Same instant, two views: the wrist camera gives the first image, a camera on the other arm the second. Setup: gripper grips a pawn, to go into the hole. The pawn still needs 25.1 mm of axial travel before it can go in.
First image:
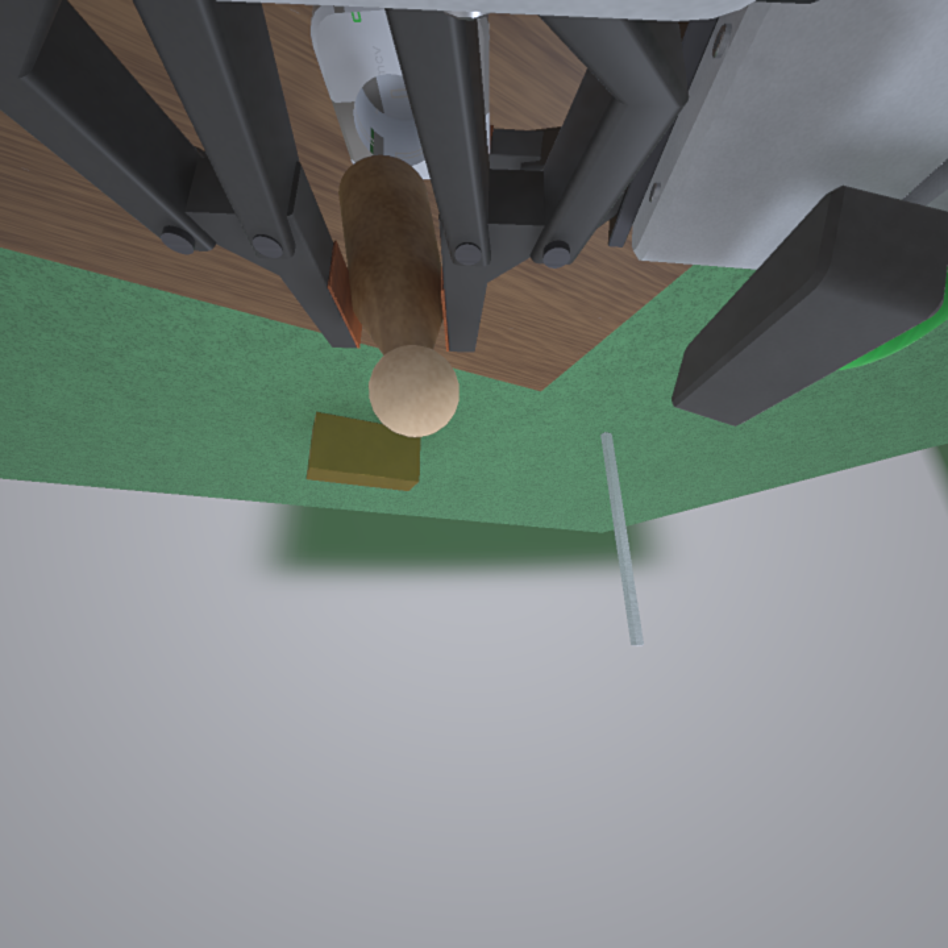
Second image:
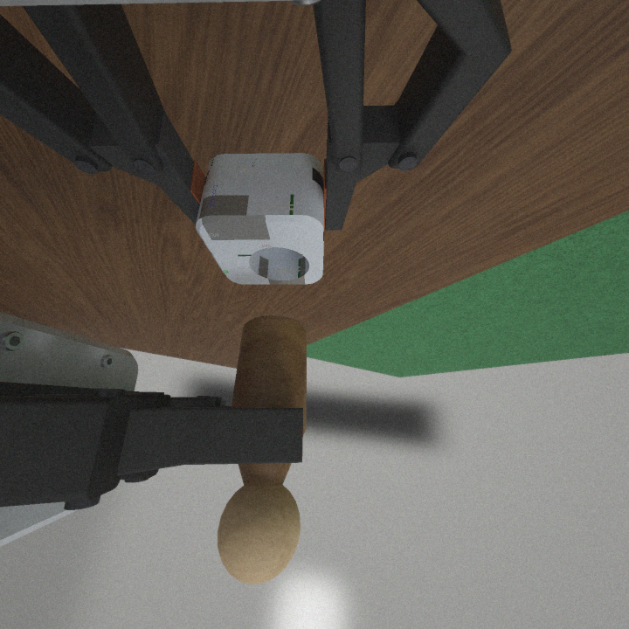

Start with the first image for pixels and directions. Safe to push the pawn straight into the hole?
No. Tilt the pawn's back end 8 degrees left, pivoting on its leading end. Shift the pawn 2.9 mm right. Then slide it straight in.
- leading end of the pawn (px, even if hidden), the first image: (384, 198)
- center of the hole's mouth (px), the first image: (397, 125)
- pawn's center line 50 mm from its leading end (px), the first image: (411, 373)
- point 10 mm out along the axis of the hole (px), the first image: (396, 153)
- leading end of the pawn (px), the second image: (275, 330)
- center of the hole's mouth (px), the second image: (279, 265)
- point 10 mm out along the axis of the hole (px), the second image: (278, 289)
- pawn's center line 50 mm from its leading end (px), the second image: (262, 503)
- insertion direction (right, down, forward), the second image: [0.00, -0.93, 0.38]
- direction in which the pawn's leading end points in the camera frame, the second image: [-0.01, -0.86, 0.51]
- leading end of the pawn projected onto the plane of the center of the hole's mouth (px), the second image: (279, 269)
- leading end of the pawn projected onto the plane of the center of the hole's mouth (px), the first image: (386, 123)
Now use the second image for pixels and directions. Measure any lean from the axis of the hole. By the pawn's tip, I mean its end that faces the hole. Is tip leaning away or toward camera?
away
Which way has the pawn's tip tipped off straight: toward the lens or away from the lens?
Away from the lens, by 8°.
